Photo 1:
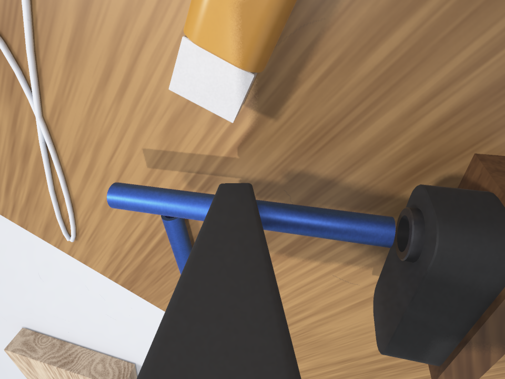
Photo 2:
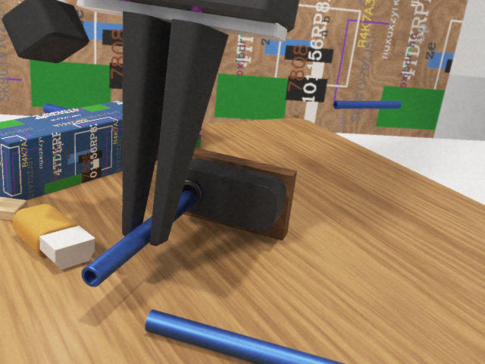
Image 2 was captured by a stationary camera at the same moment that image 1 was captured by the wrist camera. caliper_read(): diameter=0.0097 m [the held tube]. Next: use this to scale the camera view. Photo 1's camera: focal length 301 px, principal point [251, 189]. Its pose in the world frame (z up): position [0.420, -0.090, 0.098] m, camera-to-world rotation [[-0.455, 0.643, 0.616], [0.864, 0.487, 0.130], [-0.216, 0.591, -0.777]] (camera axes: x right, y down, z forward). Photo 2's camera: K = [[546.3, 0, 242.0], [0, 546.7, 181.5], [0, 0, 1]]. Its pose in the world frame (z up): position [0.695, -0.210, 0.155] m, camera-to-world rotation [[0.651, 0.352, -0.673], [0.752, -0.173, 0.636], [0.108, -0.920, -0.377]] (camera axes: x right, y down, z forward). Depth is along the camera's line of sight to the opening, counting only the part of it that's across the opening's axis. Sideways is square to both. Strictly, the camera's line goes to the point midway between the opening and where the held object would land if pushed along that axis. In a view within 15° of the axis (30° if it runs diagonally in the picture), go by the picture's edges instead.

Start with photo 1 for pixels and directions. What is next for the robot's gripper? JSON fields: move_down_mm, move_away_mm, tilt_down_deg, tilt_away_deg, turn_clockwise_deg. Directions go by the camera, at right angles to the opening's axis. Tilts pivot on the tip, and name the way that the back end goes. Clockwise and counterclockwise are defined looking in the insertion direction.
{"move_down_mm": -0.1, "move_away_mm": -2.2, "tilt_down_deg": 0, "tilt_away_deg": 0, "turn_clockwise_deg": 0}
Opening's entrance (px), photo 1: [402, 233]
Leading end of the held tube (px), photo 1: [390, 232]
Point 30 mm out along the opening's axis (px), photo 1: [302, 220]
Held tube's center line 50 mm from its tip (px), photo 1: [234, 211]
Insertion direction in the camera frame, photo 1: [0.98, 0.12, -0.18]
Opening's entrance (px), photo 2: [188, 193]
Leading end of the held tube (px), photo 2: [188, 198]
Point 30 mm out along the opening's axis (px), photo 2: [164, 212]
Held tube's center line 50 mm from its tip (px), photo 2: [145, 233]
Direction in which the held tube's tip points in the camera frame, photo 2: [0.35, -0.32, 0.88]
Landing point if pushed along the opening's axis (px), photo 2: [190, 196]
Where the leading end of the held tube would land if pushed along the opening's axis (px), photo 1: [400, 233]
